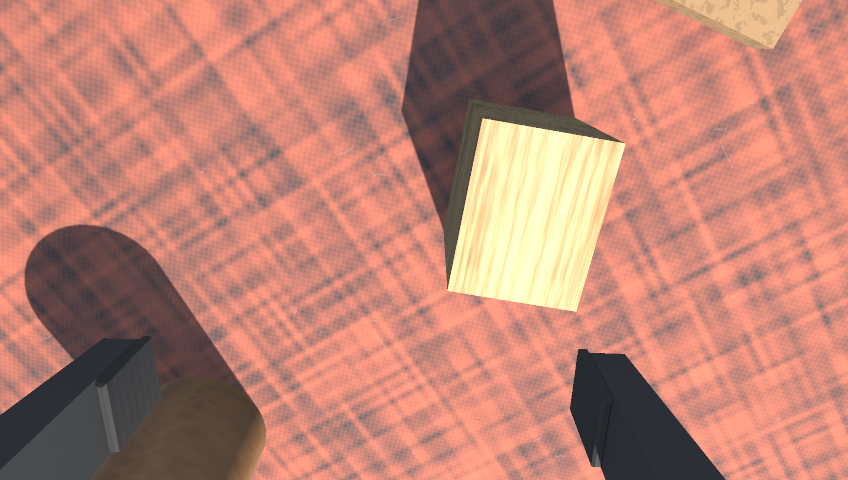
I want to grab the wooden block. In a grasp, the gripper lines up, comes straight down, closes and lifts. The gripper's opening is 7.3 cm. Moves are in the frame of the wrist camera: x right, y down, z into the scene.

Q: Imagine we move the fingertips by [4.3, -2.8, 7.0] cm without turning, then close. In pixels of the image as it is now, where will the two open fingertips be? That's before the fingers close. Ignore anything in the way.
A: [410, 219] and [652, 226]

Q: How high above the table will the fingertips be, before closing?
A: 5.3 cm

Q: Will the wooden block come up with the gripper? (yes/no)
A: yes

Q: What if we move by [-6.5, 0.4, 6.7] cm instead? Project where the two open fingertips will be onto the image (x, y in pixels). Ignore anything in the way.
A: [46, 326] and [292, 334]

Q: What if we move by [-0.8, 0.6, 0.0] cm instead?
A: [111, 399] and [526, 412]
